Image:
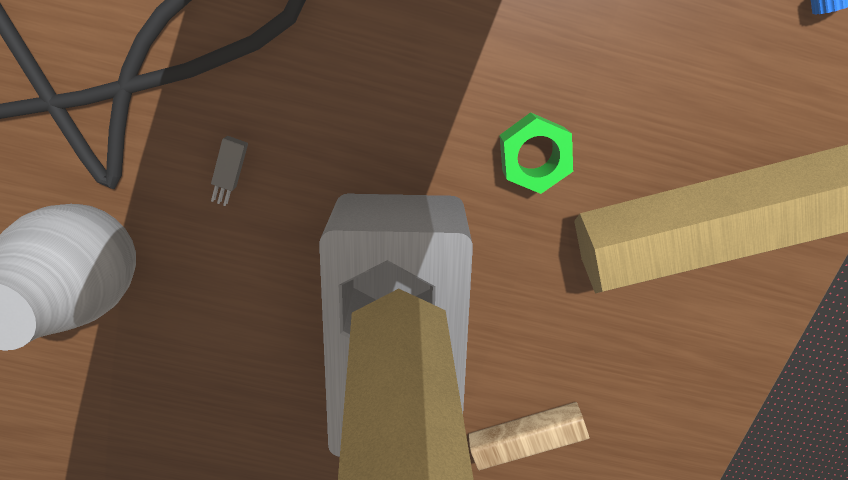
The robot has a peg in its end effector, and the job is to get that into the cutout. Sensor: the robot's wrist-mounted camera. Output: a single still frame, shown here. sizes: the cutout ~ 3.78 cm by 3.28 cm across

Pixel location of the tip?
(399, 333)
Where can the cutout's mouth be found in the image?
(387, 310)
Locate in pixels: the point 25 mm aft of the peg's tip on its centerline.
(401, 382)
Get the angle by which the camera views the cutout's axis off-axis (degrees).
28.4
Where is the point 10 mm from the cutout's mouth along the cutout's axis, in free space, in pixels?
(385, 324)
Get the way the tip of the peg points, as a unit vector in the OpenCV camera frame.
[-0.06, -0.46, 0.89]
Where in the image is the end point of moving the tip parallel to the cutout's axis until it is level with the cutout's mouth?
(400, 313)
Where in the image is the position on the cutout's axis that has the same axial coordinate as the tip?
(385, 330)
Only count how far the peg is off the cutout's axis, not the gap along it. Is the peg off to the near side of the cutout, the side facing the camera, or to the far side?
far
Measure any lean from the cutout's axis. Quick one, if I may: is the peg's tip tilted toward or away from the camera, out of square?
Toward
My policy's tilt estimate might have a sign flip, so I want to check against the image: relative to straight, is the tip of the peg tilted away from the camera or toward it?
The tip is tilted toward the camera.
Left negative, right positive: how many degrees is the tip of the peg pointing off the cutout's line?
-3.7°
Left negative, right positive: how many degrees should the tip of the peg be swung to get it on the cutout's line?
3.7°
